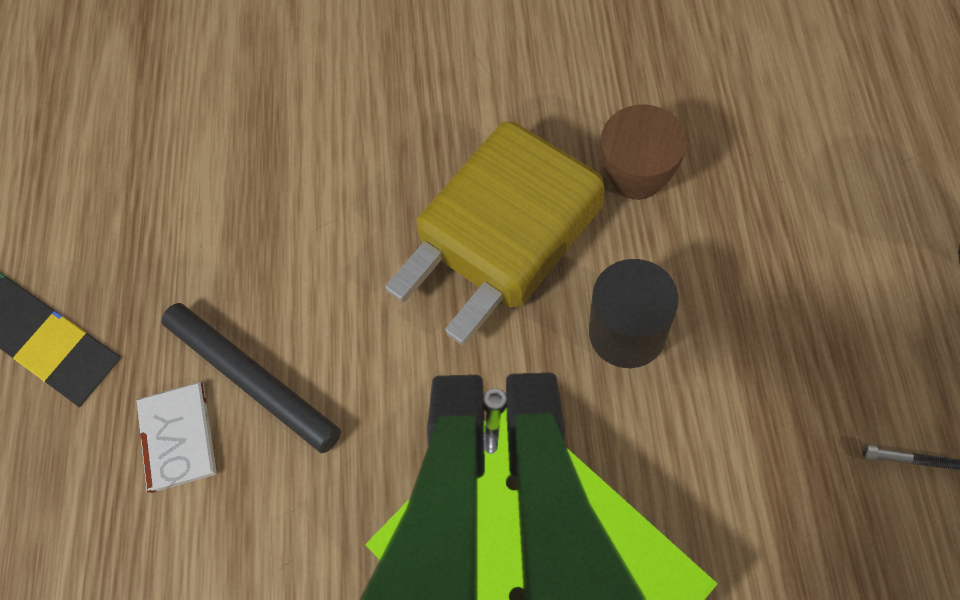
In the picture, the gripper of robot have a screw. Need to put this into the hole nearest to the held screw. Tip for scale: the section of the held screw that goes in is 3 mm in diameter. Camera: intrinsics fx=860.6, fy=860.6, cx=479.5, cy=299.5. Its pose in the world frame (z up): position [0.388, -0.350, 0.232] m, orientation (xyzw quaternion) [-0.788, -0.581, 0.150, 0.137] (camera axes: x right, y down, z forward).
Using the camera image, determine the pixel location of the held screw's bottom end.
(490, 447)
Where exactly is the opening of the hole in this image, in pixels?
(514, 481)
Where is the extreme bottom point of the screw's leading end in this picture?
(490, 454)
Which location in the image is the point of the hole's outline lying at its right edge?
(523, 481)
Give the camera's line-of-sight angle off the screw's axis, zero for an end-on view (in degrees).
21.5 degrees
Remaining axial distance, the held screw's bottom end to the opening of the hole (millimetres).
Can't tell exactly when looking along the axis: probably 20 to 43 mm. A side view would help.
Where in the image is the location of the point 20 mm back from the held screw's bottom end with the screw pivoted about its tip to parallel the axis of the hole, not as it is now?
(483, 423)
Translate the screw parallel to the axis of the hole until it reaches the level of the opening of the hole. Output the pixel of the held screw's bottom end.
(500, 481)
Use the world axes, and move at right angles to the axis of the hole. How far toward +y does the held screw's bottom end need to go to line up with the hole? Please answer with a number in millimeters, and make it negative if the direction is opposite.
3.4
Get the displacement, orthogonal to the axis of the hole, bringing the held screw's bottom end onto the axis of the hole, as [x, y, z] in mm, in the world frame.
[1.1, 3.4, 0.0]
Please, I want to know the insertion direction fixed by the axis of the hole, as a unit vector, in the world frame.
[0.00, 0.00, -1.00]
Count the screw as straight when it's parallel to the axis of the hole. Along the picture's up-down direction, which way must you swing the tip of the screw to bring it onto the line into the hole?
Upward
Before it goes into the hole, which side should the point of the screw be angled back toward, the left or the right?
It should be angled back toward the right.
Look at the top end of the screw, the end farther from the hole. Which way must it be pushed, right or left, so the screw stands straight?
Left
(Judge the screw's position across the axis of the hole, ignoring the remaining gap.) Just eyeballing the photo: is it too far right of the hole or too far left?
It's too far left.
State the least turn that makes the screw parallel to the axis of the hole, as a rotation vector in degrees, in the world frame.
[8, 6, 0]
